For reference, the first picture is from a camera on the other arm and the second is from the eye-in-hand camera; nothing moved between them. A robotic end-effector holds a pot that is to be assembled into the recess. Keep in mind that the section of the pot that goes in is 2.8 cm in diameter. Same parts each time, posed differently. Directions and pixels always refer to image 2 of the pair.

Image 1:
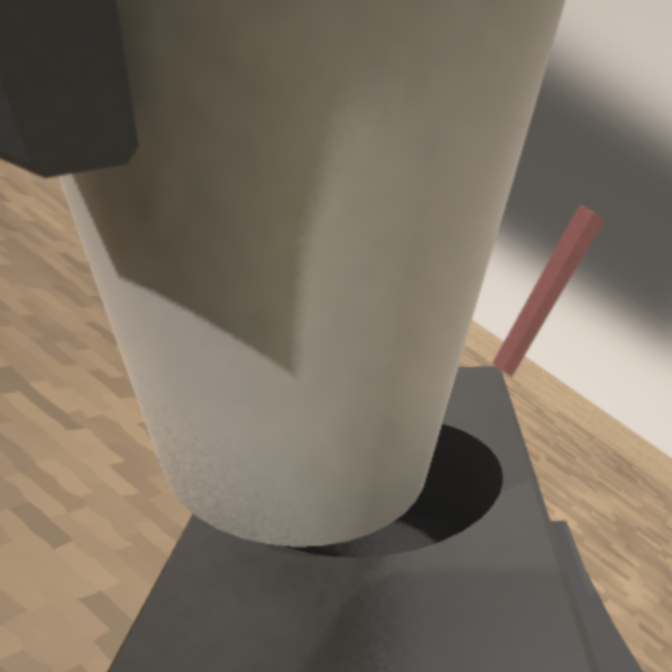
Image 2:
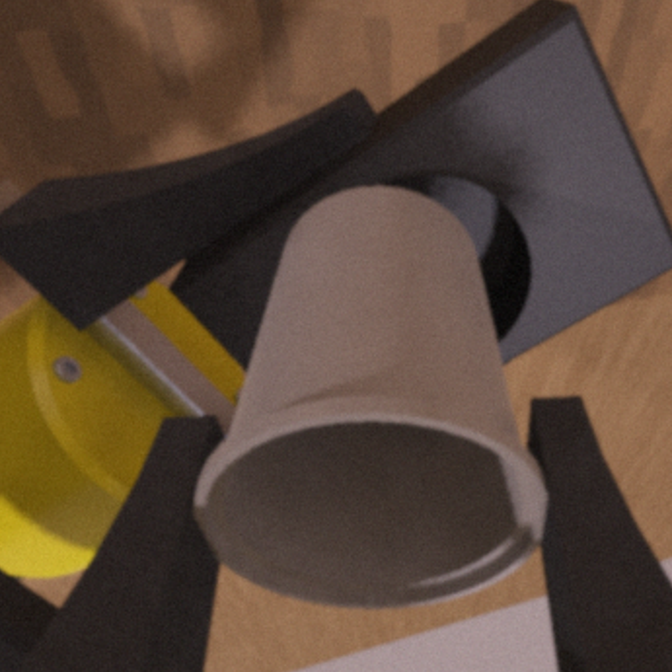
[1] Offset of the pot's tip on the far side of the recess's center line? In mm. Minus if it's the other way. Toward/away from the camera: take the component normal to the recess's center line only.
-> -4.1
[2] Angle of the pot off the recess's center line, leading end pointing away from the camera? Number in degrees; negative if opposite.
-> -14

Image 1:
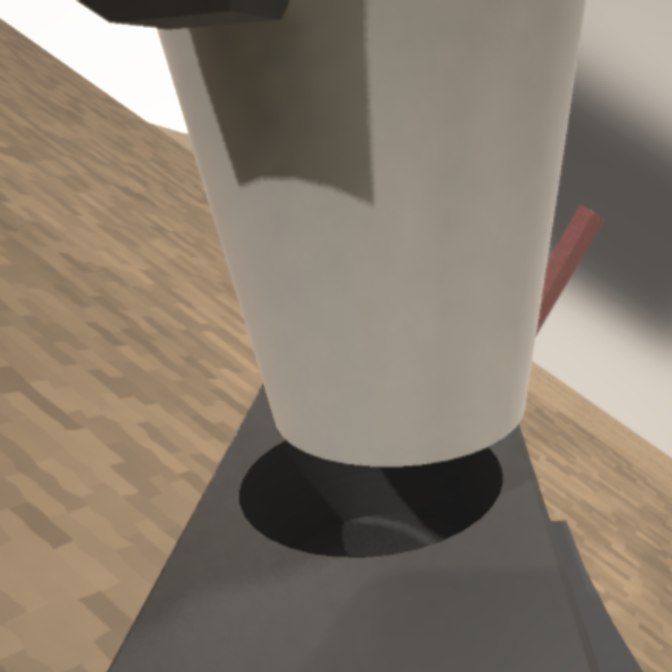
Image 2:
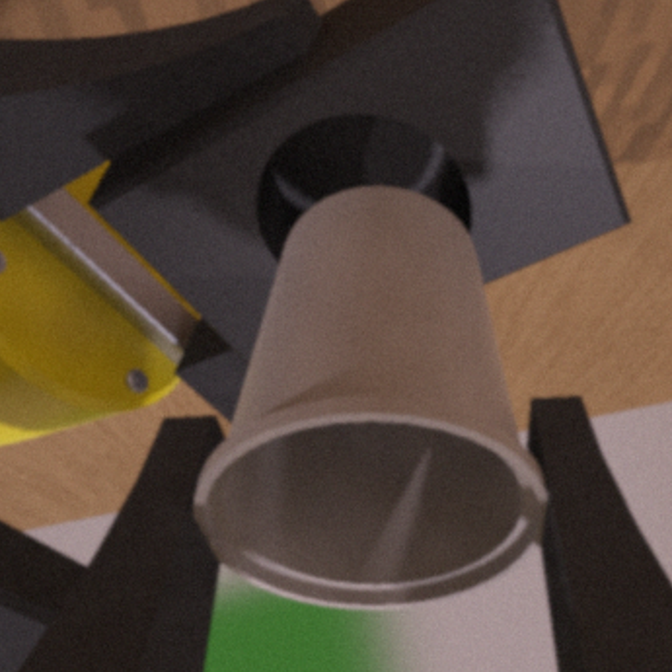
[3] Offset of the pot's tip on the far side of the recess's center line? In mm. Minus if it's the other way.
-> 3.1
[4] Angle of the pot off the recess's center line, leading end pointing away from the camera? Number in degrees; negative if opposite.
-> 0

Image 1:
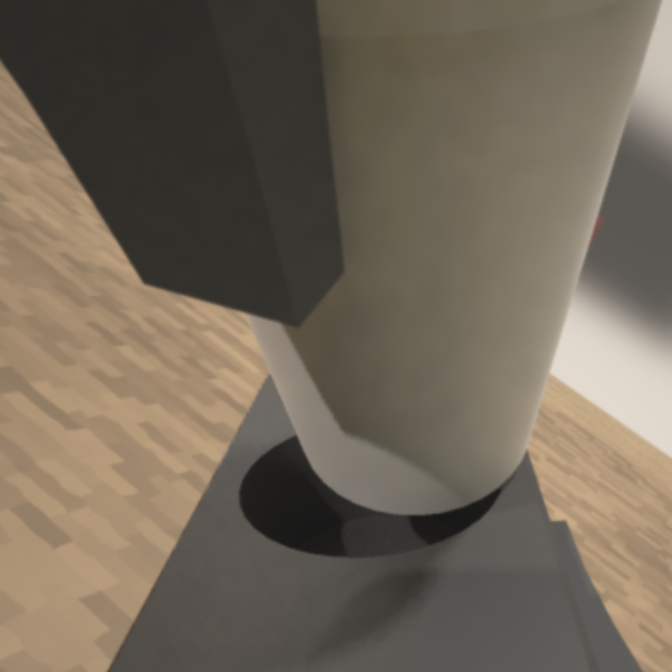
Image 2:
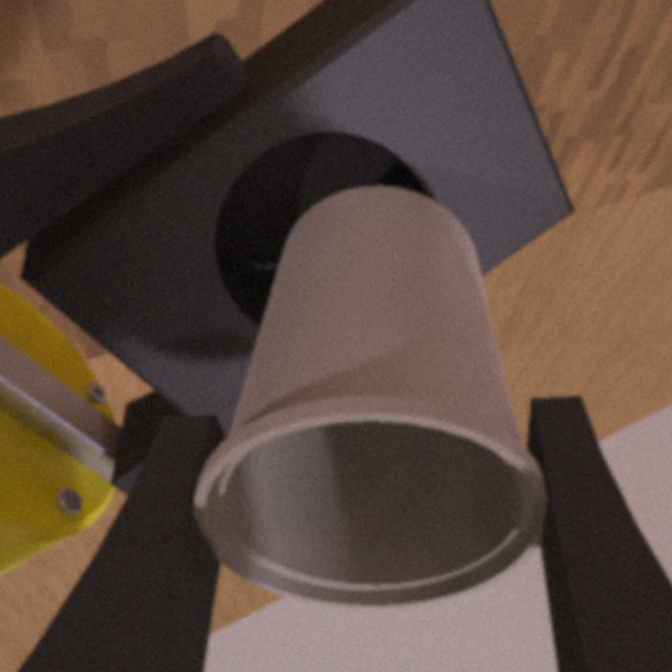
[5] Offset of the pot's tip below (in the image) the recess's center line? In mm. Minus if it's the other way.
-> 3.0
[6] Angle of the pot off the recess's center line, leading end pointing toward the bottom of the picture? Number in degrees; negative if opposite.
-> -10

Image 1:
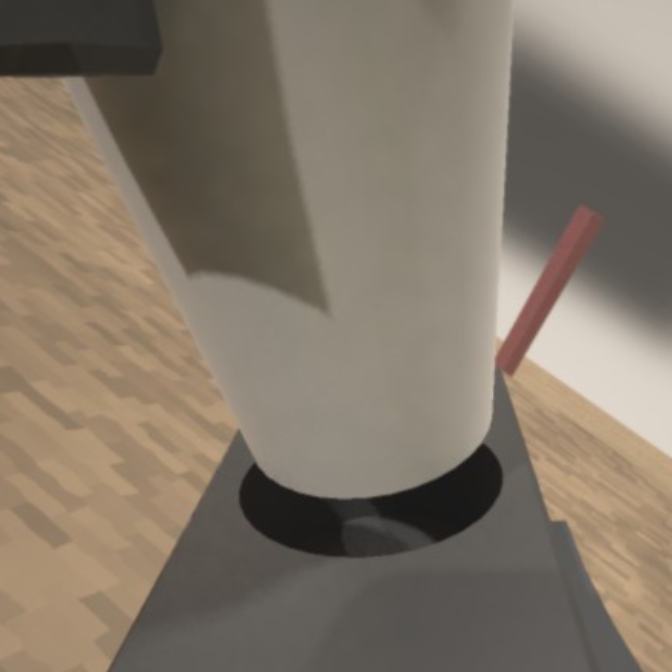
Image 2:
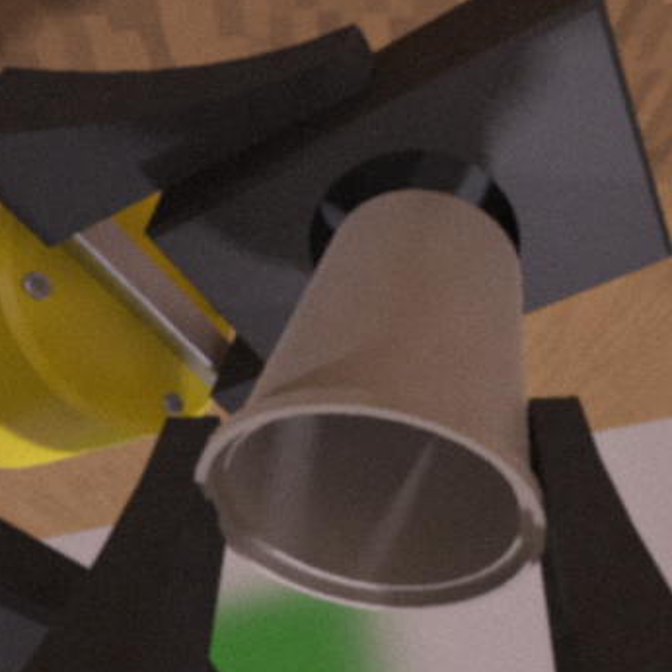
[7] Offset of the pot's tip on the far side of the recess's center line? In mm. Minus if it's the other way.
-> 0.0
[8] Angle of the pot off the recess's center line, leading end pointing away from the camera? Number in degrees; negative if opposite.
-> 0

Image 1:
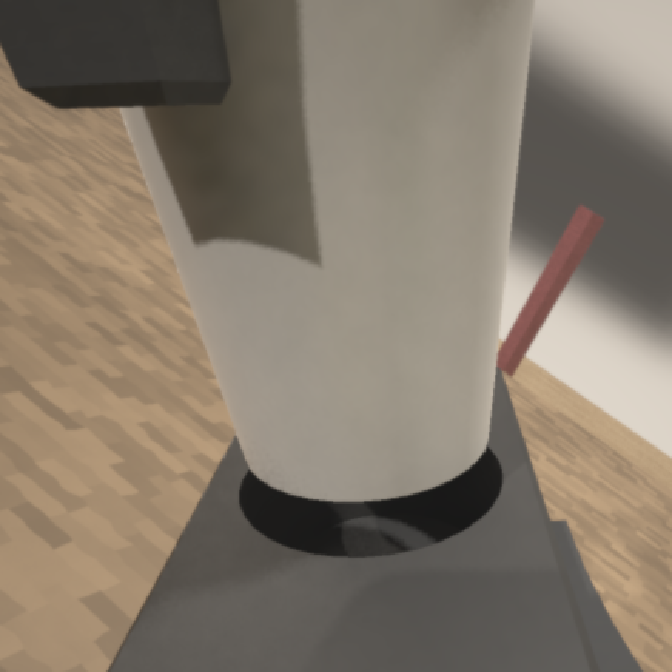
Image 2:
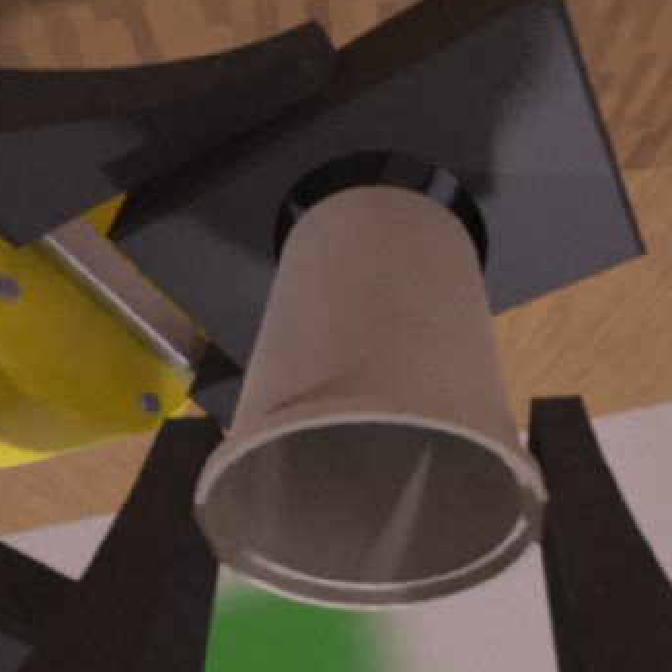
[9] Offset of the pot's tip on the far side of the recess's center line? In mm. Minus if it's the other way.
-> 0.0
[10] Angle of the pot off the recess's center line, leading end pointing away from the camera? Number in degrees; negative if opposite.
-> 0

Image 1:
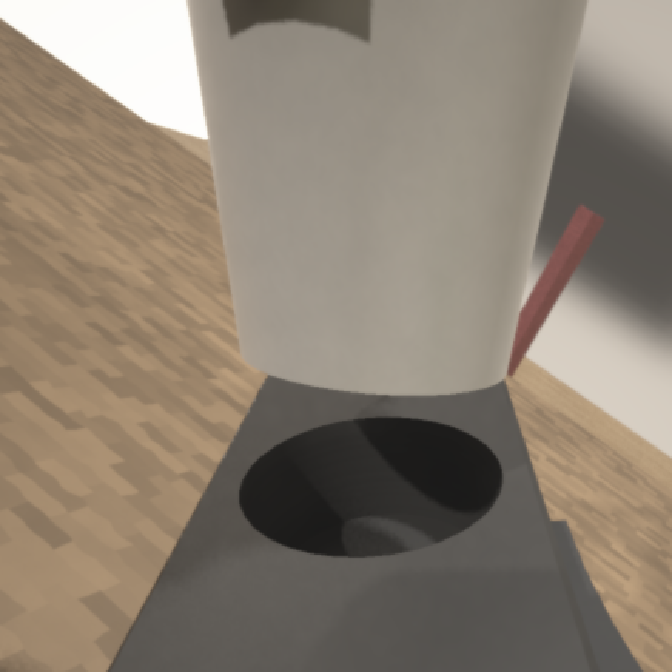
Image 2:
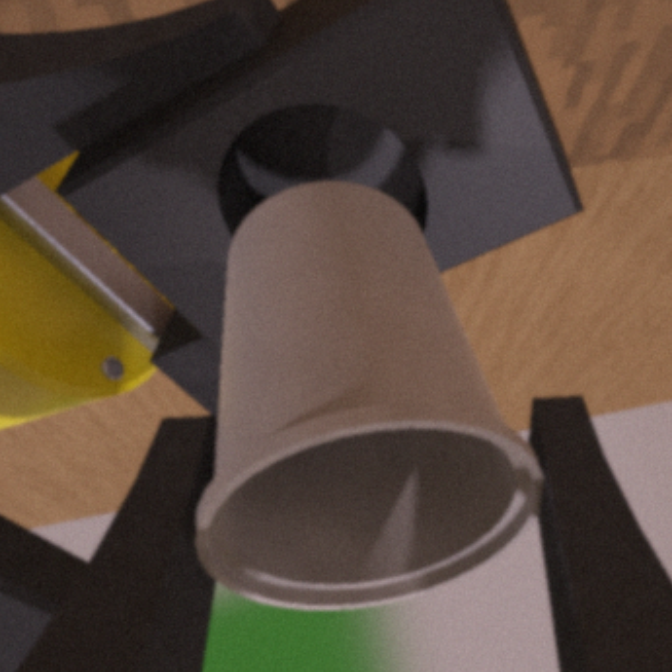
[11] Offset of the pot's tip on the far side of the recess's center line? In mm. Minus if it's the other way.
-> 0.9
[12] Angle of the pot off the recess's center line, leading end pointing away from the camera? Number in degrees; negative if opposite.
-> -1
